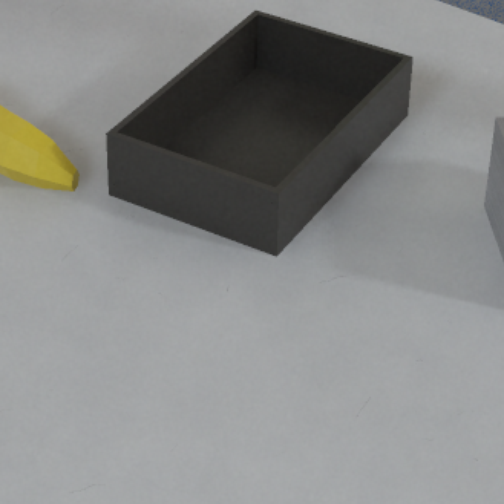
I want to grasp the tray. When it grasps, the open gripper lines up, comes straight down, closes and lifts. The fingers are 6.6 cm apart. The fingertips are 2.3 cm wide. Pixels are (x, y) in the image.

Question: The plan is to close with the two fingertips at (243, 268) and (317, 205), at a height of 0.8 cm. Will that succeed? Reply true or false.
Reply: false
